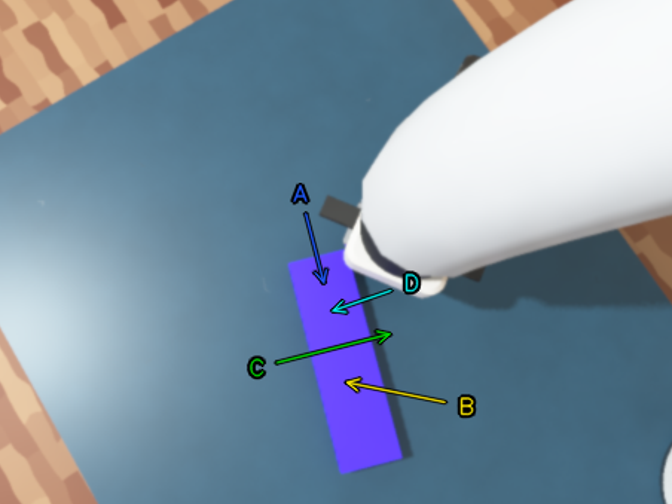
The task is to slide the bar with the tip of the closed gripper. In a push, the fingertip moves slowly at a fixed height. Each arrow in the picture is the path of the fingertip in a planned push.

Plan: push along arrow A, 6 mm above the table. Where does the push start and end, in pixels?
From (305, 213) to (323, 282)

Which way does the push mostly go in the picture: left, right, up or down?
down

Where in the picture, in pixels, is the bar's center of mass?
(343, 358)

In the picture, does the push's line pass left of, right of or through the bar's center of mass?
Through it

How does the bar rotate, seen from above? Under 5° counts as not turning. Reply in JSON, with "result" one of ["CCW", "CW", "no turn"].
{"result": "no turn"}
